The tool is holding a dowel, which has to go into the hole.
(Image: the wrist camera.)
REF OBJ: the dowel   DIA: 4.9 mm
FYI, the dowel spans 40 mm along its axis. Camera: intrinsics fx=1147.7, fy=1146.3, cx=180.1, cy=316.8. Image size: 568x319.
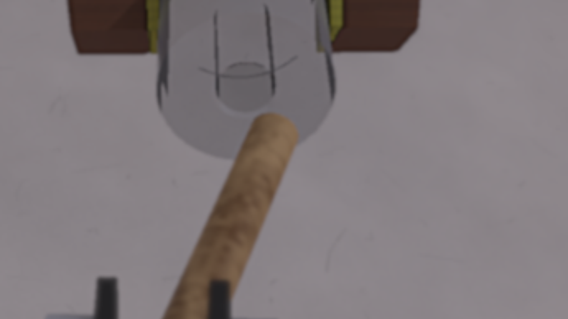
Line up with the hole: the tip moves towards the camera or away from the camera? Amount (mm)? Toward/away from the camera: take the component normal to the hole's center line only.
2 mm away
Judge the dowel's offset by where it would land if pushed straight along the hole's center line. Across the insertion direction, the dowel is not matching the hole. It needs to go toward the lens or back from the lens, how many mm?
Back from the lens, 2 mm.
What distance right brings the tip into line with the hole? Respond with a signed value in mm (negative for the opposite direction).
-3
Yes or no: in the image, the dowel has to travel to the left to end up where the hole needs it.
Yes
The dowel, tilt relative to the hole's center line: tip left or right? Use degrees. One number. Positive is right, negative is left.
18
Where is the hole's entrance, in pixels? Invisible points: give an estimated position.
(245, 90)
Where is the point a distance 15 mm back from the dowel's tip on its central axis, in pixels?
(230, 234)
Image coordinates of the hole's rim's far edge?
(247, 114)
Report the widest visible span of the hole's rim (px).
60
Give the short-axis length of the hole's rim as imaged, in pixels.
49
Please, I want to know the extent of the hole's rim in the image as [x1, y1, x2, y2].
[216, 65, 275, 114]
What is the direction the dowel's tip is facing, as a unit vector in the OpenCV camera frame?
[0.32, -0.71, 0.63]
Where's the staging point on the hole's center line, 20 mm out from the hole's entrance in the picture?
(252, 217)
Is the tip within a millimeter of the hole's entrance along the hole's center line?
no
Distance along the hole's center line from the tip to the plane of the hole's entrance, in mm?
10 mm
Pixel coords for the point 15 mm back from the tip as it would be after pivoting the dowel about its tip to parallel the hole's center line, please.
(282, 237)
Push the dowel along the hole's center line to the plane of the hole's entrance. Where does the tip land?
(269, 72)
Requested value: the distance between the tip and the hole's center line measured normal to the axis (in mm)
3
